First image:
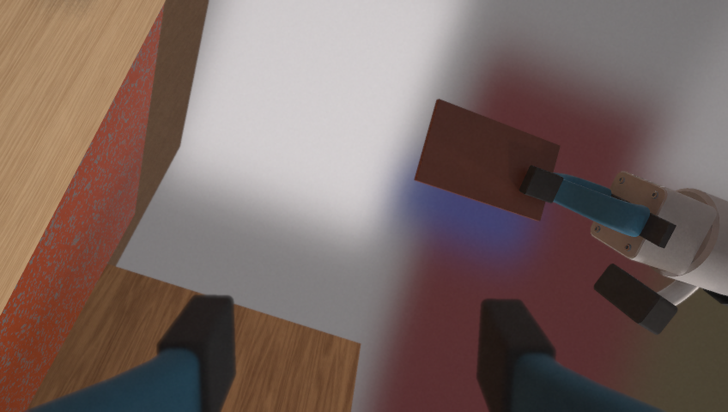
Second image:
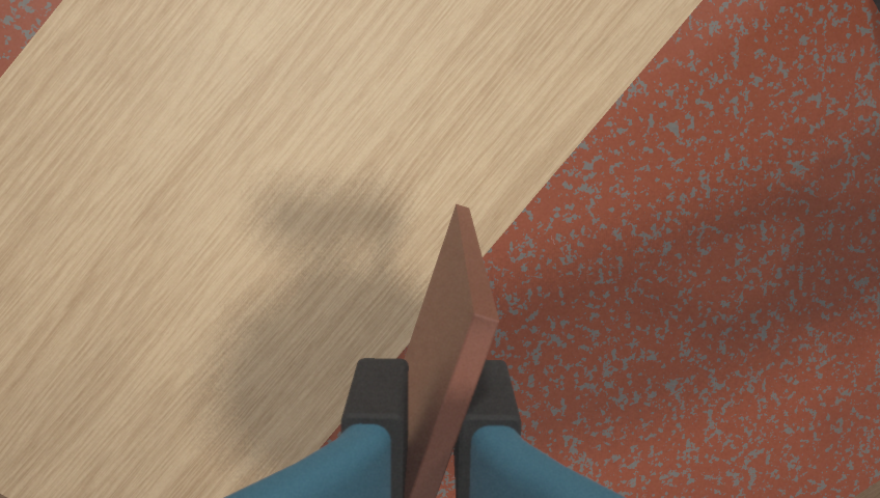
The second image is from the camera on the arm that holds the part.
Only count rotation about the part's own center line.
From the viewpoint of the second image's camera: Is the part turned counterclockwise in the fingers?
No

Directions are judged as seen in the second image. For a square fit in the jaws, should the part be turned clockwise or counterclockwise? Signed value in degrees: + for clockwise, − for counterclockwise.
-17

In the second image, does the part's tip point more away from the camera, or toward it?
Away

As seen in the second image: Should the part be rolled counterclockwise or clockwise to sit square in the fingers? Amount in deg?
Counterclockwise, 17°

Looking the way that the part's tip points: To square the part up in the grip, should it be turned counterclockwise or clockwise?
Counterclockwise
